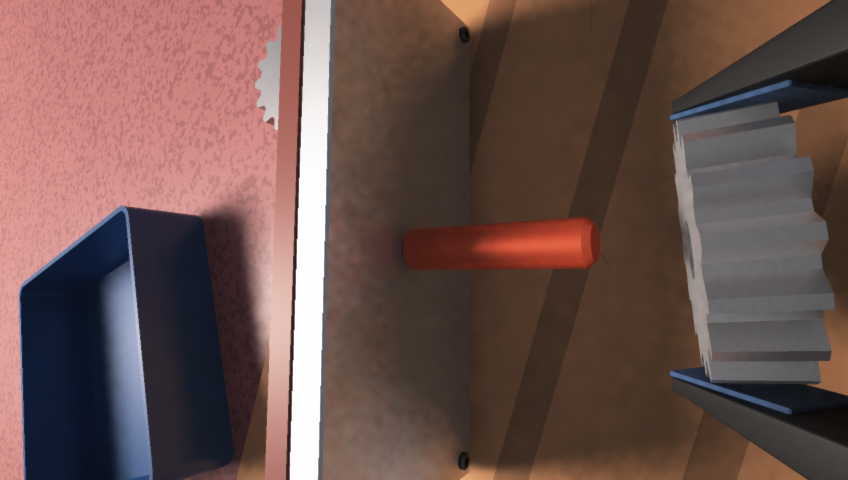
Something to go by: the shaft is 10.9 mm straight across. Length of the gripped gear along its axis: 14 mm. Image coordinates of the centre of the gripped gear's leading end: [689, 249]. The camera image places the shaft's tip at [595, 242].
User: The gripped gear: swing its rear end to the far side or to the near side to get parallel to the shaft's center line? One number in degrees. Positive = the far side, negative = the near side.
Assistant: -8

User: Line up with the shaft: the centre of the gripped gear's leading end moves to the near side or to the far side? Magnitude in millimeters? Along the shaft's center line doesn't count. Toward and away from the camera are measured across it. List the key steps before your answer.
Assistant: Leading end at [689, 249], shaft at [595, 242]
Gap along the axis ≈ 17.4 mm
Pushed straight on, it lands at [594, 252]
Its miss has a component of 1.1 px to the near side
Scale that way ≈ 1.22 px/mm
Offset = 1.1 / 1.22 = 0.9 mm
Answer: 0.9 mm to the far side

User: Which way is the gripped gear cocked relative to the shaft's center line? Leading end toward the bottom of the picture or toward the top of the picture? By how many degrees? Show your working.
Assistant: Leading end at [689, 249]
10 mm back along its center line: [753, 244]
If it were straight, that would be at [754, 247]
The difference has a component of 3.9 px toward the top of the picture
At about 5.64 px/mm, that's 3.9 / 5.64 = 0.7 mm
Its rear end leans asin(0.7 / 10) = 4° that way, so its leading end points toward the bottom of the picture
Answer: 4° down

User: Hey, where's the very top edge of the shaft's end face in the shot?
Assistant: [594, 223]

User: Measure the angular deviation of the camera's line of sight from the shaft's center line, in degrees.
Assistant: 76

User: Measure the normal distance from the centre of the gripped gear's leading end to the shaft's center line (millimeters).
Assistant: 2.3
